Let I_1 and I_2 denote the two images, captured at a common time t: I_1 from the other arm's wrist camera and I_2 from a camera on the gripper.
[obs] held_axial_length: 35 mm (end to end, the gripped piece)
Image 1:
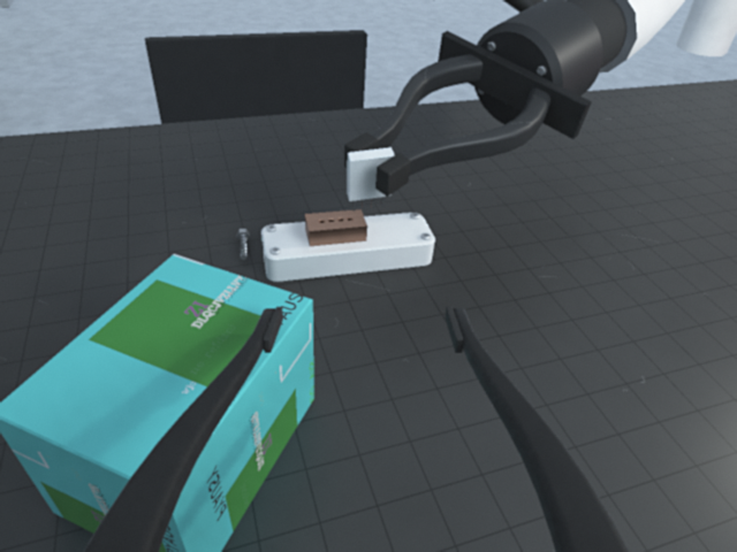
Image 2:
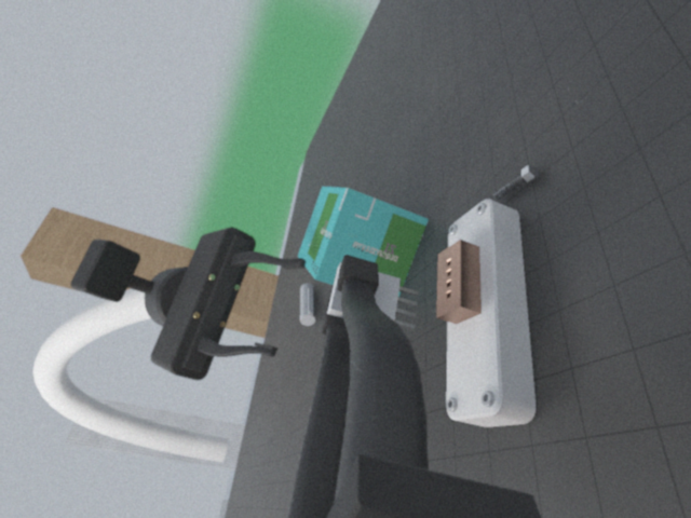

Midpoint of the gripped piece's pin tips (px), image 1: (368, 207)
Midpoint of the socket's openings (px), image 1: (336, 220)
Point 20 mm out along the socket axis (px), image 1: (336, 187)
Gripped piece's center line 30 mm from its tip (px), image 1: (370, 162)
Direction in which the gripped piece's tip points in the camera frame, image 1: [-0.04, 0.63, 0.78]
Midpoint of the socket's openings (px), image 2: (448, 278)
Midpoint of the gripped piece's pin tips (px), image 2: (416, 310)
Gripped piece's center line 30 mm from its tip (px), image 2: (346, 290)
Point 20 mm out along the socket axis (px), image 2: (407, 264)
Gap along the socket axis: 11 mm
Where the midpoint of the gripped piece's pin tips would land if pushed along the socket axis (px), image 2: (438, 317)
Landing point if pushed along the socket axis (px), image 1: (367, 224)
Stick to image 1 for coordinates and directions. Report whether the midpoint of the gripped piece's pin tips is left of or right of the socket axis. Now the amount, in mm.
Right, 17 mm
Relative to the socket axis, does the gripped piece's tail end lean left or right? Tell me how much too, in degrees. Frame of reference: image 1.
Left, 1 degree
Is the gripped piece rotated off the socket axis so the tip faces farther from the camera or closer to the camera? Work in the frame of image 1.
Farther
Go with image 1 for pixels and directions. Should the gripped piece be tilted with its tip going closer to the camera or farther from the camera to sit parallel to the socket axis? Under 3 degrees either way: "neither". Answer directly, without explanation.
Closer
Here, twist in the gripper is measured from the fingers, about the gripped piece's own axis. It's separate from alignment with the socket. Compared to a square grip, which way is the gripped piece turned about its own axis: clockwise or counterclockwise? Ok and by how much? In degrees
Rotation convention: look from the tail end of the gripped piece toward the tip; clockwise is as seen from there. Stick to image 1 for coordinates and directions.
Clockwise, 31 degrees
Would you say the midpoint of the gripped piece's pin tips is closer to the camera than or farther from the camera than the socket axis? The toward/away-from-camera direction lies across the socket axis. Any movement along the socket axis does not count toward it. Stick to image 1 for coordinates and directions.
Closer
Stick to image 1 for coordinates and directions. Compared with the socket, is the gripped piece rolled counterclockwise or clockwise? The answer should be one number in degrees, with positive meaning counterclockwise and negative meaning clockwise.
+1
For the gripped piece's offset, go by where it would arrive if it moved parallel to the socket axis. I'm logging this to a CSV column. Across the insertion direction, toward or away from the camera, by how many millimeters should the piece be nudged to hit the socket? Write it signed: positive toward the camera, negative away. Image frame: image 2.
-2
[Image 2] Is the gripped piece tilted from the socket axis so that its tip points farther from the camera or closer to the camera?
Closer
